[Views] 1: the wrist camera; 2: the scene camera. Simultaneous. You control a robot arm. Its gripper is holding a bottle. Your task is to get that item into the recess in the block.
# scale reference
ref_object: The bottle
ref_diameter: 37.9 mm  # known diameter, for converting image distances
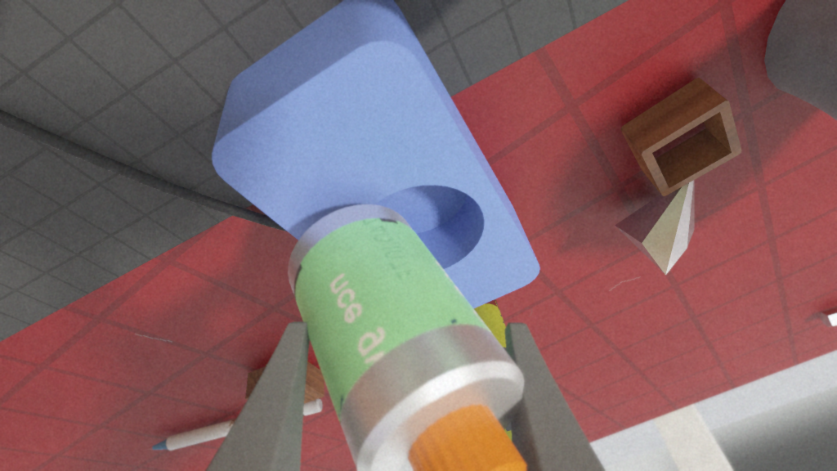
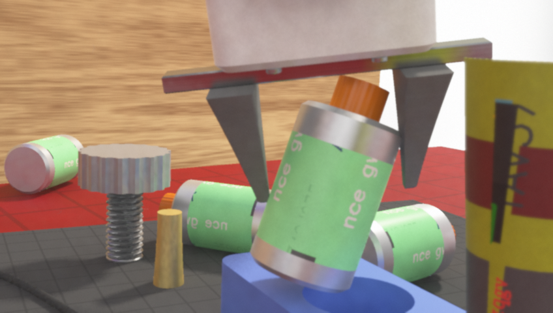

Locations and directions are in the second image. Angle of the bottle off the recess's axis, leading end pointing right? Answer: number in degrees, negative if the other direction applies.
-15.9
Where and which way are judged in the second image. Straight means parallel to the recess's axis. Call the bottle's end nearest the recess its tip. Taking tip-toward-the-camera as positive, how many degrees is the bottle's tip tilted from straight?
8.7 degrees
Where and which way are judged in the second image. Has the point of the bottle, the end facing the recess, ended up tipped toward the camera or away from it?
Toward the camera
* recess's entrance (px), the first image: (421, 234)
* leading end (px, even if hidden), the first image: (351, 256)
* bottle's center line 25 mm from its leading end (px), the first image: (384, 315)
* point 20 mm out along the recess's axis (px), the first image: (433, 286)
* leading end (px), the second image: (298, 273)
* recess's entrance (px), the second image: (358, 295)
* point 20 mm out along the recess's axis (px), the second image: (361, 241)
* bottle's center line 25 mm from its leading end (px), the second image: (321, 208)
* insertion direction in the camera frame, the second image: [-0.04, 0.99, 0.17]
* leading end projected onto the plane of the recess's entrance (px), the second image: (297, 291)
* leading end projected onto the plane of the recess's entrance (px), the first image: (350, 239)
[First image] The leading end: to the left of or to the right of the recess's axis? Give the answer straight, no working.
left
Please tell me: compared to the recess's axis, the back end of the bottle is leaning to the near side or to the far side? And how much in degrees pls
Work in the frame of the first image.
6.4 degrees to the near side
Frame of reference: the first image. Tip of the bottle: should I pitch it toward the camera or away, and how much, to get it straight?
Toward, 6.4°
